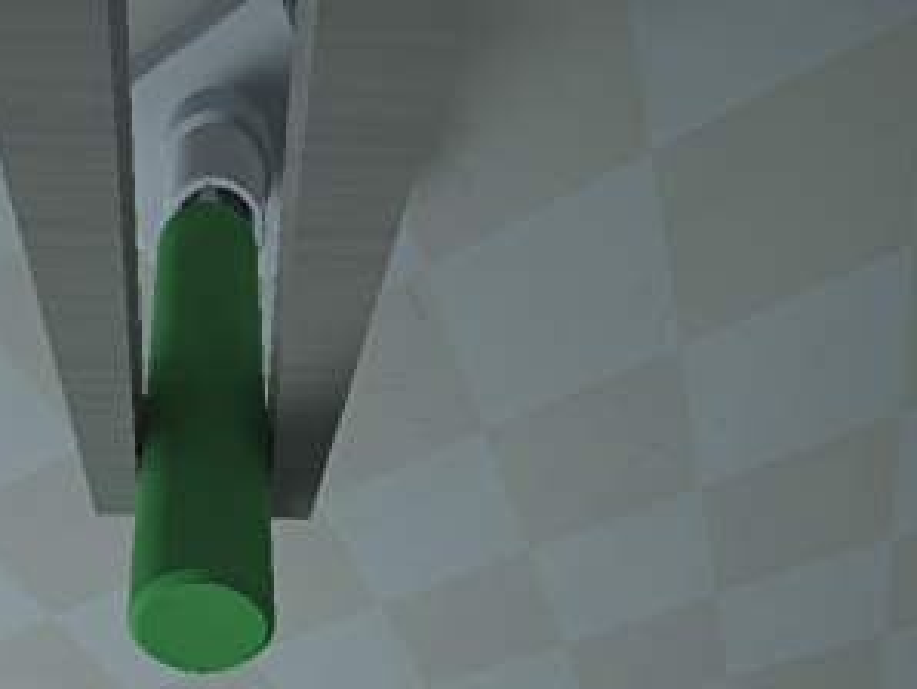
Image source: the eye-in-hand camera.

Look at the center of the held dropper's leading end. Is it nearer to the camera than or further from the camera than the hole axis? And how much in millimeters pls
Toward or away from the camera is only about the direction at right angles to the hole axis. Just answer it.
11 mm nearer
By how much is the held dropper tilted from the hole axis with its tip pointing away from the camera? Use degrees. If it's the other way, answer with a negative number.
0
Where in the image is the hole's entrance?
[215, 231]
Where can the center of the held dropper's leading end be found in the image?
[208, 188]
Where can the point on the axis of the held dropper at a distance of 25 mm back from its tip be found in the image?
[207, 264]
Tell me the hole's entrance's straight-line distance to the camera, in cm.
19.0 cm
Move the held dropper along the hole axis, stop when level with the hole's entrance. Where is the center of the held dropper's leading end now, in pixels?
[209, 166]
